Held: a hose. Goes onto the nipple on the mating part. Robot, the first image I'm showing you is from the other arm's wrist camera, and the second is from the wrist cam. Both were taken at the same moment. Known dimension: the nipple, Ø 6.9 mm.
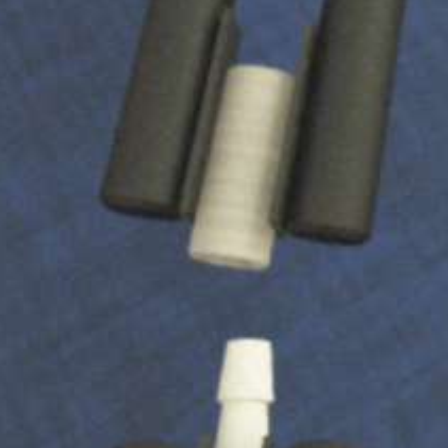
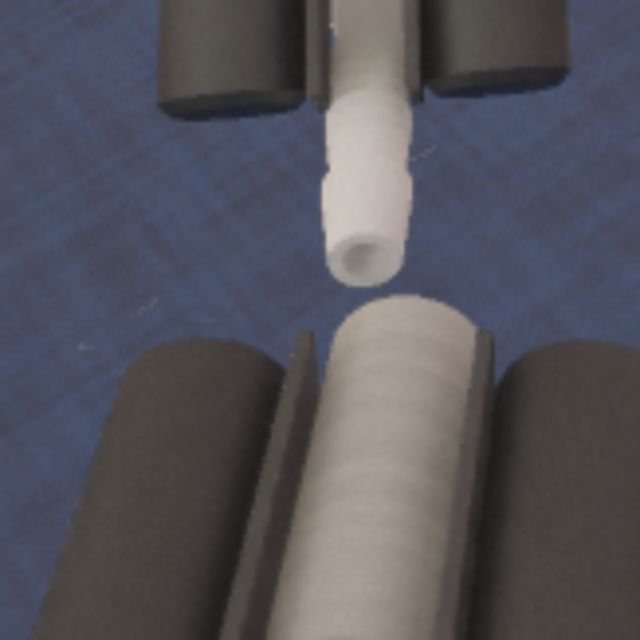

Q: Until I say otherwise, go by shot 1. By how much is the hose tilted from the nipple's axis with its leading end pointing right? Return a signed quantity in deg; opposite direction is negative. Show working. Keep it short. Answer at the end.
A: Leading end at [227, 261]
20 mm back along its center line: [256, 116]
If it were straight, that would be at [238, 118]
The difference has a component of 17.9 px right
At about 7.14 px/mm, that's 17.9 / 7.14 = 2.5 mm
Its tail end leans asin(2.5 / 20) = 7° that way, so its leading end points left
=> -7
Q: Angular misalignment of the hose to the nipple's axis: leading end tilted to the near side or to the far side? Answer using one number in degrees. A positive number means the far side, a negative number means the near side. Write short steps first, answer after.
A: Leading end at [227, 261]
20 mm back along its center line: [256, 116]
If it were straight, that would be at [238, 118]
The difference has a component of 4.0 px to the near side
At about 2.35 px/mm, that's 4.0 / 2.35 = 1.7 mm
Its tail end leans asin(1.7 / 20) = 5° that way, so its leading end points to the far side
=> 5
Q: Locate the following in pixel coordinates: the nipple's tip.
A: [248, 343]
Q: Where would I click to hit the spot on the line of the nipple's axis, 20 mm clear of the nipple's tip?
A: [258, 190]
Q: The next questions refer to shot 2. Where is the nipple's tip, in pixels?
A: [365, 259]
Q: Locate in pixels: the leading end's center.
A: [410, 353]
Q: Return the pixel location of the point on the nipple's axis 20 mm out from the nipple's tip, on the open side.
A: [359, 500]
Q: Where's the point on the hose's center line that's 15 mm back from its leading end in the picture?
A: [376, 541]
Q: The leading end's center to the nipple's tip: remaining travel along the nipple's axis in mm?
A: 10.1 mm
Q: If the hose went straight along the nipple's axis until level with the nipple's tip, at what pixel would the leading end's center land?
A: [410, 241]
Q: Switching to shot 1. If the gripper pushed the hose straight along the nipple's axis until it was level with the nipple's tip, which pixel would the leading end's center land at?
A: [221, 341]
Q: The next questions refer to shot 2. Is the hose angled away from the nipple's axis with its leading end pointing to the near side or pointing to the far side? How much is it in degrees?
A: 3° to the far side
